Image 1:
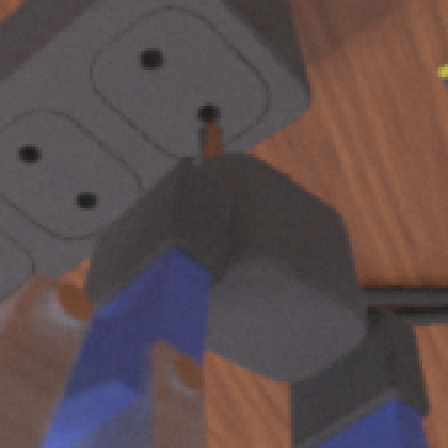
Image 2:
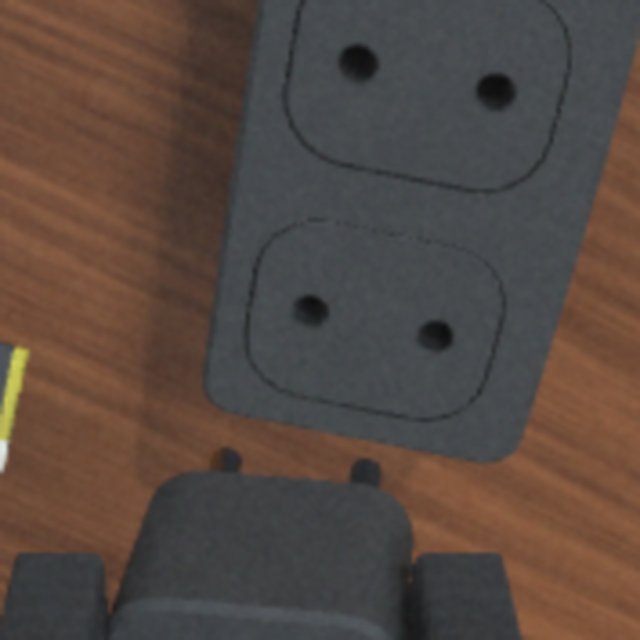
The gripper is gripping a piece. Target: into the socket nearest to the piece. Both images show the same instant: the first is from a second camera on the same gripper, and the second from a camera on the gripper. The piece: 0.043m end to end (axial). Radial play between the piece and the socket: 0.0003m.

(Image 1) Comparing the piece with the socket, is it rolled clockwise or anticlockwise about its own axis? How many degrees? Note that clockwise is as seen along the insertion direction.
8.5° anticlockwise
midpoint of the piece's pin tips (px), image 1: [246, 155]
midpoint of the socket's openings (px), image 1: [181, 88]
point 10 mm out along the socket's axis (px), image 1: [182, 114]
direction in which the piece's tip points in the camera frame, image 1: [-0.10, -0.62, 0.78]
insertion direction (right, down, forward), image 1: [-0.09, -0.62, 0.78]
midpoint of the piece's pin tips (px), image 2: [296, 464]
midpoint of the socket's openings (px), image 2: [372, 324]
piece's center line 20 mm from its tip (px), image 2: [277, 556]
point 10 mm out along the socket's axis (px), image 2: [369, 357]
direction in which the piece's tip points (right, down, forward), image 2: [0.14, -0.54, 0.83]
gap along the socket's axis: 25.0 mm
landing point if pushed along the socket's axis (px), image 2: [312, 371]
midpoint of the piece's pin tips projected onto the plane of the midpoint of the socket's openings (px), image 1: [238, 84]
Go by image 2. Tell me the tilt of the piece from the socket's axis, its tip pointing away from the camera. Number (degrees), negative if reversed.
0.0
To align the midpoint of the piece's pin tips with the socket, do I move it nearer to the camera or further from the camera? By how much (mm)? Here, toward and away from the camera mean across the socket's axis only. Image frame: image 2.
9.4 mm nearer
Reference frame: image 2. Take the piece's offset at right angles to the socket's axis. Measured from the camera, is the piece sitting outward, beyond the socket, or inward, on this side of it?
Outward
